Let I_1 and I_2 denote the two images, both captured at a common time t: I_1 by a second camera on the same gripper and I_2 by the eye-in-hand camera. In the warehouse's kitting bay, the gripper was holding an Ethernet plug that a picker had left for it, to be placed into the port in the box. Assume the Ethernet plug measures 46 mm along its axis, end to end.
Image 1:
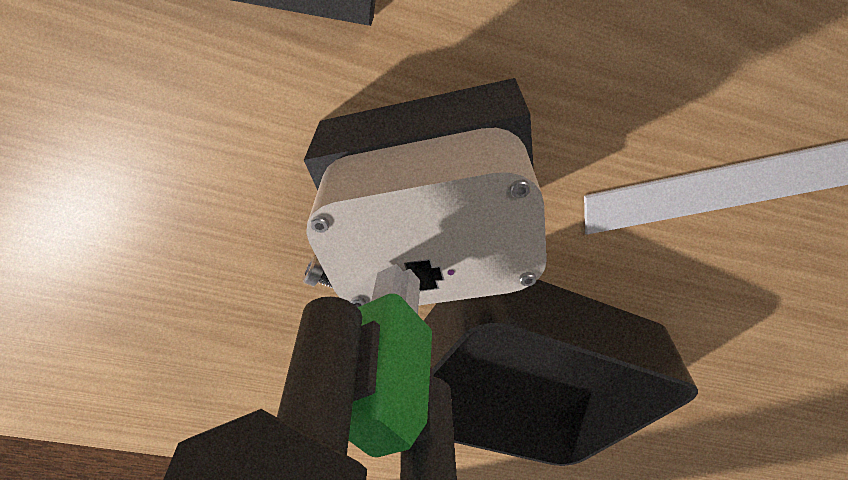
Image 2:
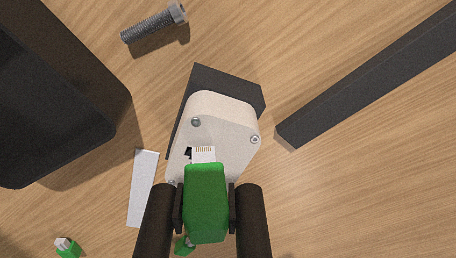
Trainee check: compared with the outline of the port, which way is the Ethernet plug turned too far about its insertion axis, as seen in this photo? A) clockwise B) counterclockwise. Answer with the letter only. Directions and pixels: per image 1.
B
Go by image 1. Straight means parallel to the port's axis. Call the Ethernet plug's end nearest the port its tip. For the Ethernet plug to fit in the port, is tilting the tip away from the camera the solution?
No
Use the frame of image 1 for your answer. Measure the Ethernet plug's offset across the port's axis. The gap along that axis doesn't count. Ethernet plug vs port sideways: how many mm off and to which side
6.5 mm, left
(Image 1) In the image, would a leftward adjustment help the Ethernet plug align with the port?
No
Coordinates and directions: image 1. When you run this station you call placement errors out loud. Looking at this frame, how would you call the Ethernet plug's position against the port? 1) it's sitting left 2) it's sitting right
1
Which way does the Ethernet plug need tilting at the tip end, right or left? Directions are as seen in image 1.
Left
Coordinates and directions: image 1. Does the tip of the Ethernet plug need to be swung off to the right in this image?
No.
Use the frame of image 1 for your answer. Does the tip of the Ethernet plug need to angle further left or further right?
Further left
